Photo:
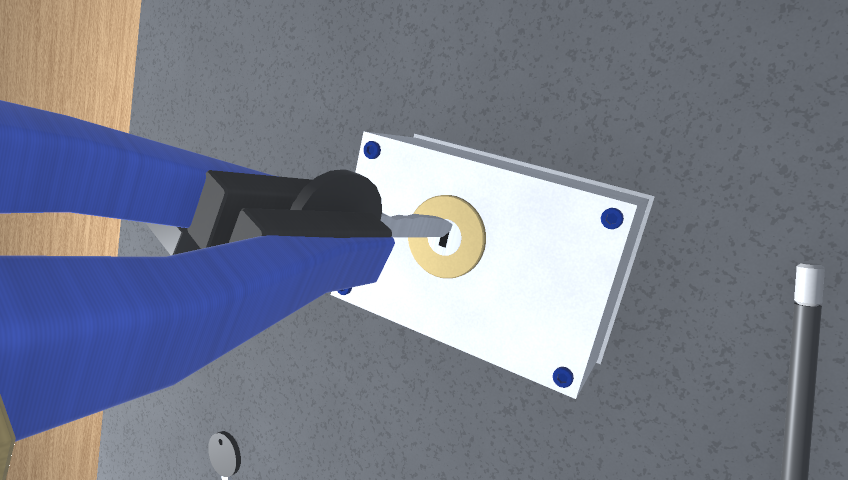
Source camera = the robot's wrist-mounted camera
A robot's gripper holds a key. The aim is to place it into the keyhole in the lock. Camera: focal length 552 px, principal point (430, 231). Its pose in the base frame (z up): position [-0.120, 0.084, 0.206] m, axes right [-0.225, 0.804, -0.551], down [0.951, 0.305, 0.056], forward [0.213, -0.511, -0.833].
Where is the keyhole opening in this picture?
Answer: (444, 237)

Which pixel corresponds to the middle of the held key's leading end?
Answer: (448, 225)

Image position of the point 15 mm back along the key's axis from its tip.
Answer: (417, 225)

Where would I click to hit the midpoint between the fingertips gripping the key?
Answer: (351, 231)

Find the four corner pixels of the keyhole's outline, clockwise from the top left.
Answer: (442, 226), (450, 228), (445, 247), (438, 245)

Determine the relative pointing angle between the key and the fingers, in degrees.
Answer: 0

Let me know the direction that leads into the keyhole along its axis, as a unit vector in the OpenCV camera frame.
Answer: [0.44, -0.10, 0.89]

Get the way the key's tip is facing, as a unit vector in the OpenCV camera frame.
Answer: [0.63, 0.00, 0.78]

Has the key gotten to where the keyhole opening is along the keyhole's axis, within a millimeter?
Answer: no

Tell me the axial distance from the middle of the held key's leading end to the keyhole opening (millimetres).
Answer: 11.9

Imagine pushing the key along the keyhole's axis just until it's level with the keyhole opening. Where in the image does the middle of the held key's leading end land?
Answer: (463, 222)

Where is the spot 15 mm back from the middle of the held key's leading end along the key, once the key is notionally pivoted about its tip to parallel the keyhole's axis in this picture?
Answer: (427, 230)

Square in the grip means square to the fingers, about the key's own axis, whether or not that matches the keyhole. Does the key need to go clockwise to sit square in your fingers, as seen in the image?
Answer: Yes

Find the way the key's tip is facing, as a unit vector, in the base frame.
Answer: [0.03, 0.10, -0.99]

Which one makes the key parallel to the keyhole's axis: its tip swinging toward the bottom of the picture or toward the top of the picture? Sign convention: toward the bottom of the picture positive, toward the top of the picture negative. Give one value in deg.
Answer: -8

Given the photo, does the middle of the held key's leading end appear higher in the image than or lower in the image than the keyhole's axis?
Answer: higher

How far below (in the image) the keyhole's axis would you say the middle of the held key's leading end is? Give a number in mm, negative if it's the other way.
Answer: -3.2

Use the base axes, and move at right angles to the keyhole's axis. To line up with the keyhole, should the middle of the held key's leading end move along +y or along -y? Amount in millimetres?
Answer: 5.3 mm -y

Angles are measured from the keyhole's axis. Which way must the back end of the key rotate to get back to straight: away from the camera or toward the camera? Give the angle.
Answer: Toward the camera, 11°

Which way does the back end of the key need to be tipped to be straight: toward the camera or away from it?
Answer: The back end needs to be tipped toward the camera.

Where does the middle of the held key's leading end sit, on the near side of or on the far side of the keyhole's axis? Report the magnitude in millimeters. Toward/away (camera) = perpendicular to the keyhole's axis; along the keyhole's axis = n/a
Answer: 8.0 mm to the near side
